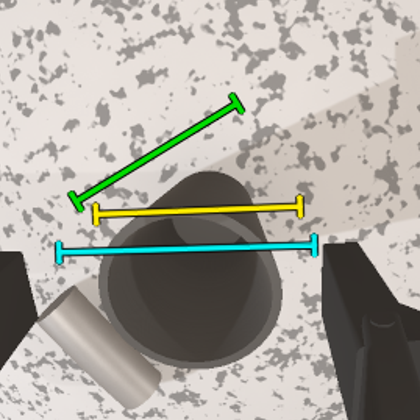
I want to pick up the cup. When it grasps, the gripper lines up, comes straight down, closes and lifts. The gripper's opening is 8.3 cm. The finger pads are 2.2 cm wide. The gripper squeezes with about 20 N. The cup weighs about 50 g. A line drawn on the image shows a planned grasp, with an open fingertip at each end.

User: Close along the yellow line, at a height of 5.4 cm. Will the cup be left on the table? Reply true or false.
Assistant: false
